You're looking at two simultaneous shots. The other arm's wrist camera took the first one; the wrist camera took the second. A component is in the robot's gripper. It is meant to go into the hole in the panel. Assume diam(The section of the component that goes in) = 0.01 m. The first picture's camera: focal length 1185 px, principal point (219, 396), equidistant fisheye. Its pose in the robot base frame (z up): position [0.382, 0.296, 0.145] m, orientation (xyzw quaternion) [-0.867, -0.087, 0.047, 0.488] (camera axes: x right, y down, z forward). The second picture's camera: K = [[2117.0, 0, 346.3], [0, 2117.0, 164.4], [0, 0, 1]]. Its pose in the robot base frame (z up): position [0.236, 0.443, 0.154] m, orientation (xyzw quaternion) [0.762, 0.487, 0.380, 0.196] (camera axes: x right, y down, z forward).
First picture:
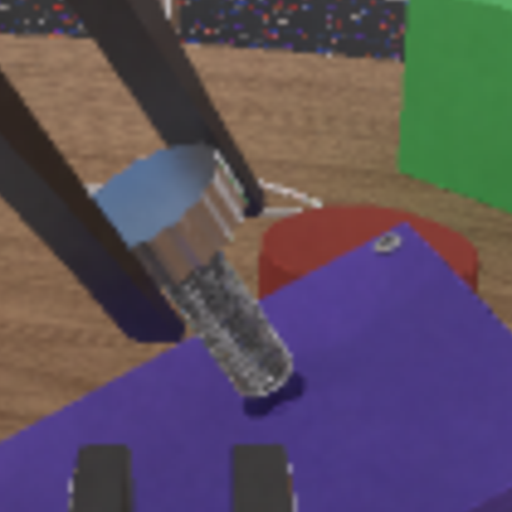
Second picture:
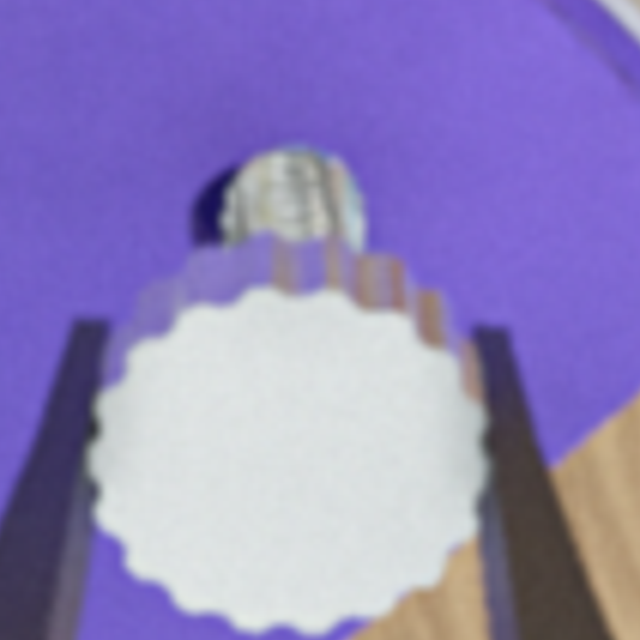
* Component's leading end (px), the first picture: (266, 375)
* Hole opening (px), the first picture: (273, 394)
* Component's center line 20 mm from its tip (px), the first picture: (200, 281)
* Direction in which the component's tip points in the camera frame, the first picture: [0.48, 0.66, 0.57]
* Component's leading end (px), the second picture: (294, 203)
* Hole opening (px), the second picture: (256, 223)
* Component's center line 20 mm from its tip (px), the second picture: (292, 334)
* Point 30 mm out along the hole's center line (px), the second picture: (282, 449)
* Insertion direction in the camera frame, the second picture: [-0.09, -0.45, 0.89]
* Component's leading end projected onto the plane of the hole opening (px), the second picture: (293, 195)
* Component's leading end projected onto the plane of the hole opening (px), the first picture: (269, 381)

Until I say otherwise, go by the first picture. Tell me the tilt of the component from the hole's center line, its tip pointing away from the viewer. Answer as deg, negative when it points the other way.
1.6

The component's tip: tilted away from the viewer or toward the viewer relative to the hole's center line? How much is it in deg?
Away, 1.6 deg

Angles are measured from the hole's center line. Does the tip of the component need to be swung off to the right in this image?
No.

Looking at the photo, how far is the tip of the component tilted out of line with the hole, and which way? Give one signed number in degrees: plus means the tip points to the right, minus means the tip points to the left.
4.8°

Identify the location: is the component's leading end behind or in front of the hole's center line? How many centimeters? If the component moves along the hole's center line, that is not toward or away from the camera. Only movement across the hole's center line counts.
Behind, 0.36 cm

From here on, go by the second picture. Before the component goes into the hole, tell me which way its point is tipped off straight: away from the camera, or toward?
Away

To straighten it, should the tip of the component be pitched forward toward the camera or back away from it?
The tip should be pitched forward toward the camera.

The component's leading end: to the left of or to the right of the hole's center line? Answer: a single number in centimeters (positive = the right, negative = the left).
0.30

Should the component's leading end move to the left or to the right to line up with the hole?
Left
